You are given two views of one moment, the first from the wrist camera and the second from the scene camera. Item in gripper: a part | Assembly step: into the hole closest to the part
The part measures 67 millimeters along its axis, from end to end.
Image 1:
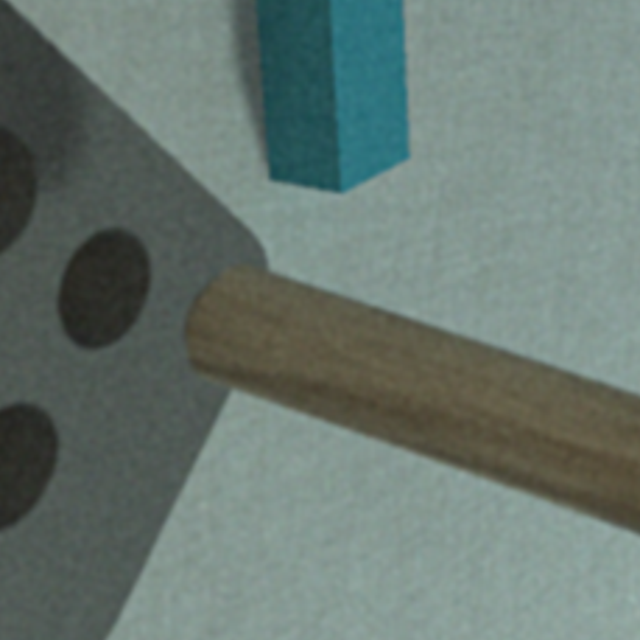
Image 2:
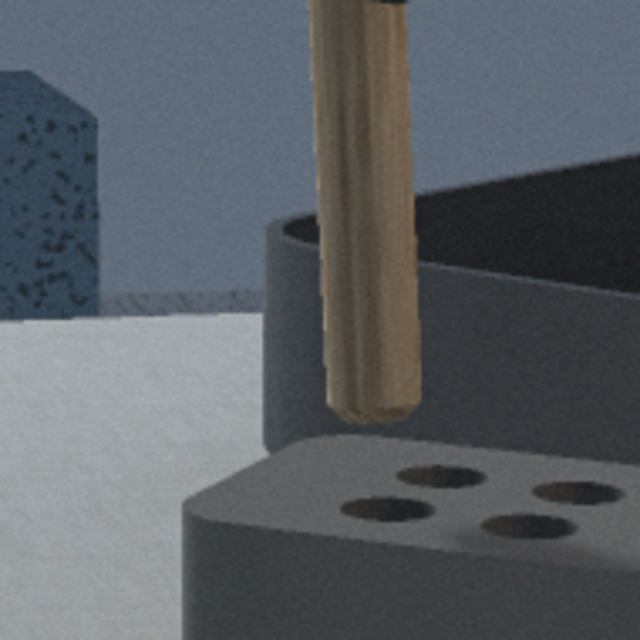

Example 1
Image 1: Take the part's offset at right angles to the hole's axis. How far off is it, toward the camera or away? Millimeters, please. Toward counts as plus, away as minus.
-1.5 mm
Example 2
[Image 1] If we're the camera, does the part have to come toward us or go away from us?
toward us
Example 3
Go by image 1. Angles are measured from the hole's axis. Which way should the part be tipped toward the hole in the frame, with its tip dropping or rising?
dropping
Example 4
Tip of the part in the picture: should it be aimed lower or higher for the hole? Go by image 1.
lower
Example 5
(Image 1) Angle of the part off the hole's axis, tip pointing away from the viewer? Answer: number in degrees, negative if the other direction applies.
-4
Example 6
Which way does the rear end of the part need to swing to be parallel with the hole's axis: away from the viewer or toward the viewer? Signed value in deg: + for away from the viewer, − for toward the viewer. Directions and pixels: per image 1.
-4
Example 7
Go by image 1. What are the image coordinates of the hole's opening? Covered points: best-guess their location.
(106, 288)
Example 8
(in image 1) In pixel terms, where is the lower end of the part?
(210, 315)
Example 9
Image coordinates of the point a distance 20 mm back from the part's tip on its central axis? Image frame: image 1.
(436, 393)
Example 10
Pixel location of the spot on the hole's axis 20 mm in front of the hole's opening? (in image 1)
(321, 336)
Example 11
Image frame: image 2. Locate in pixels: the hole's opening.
(388, 509)
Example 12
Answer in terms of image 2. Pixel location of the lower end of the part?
(375, 419)
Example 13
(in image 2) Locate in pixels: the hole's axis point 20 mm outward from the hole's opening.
(392, 308)
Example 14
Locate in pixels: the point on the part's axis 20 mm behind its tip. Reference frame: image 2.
(366, 212)
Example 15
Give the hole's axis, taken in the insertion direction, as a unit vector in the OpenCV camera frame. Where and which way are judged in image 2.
[-0.02, 0.94, 0.33]
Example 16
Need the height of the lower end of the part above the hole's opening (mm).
8.9
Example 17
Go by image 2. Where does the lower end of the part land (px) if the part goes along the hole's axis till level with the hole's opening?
(373, 508)
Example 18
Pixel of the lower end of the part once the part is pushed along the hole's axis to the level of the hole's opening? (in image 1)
(118, 294)
